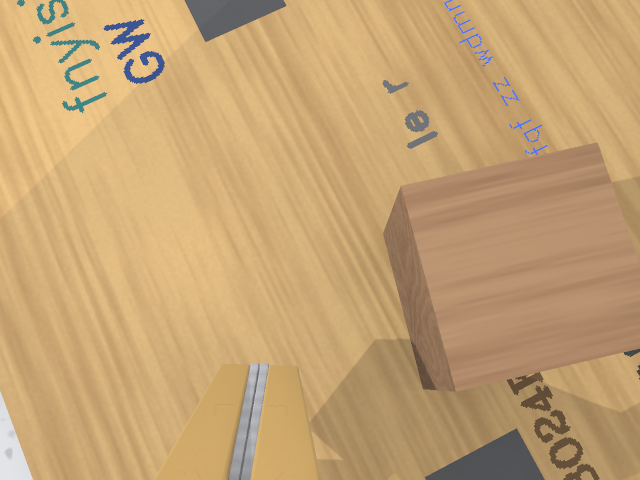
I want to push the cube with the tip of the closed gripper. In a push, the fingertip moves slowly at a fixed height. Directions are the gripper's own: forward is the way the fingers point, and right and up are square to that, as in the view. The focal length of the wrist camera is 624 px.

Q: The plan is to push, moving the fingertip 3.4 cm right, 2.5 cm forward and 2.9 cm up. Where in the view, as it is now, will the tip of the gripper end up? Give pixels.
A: [475, 172]

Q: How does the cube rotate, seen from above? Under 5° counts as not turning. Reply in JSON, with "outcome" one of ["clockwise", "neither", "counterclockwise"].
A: {"outcome": "clockwise"}

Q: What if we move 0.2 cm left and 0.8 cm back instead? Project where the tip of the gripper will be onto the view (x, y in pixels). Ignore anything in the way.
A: [241, 444]

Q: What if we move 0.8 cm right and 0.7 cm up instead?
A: [311, 369]
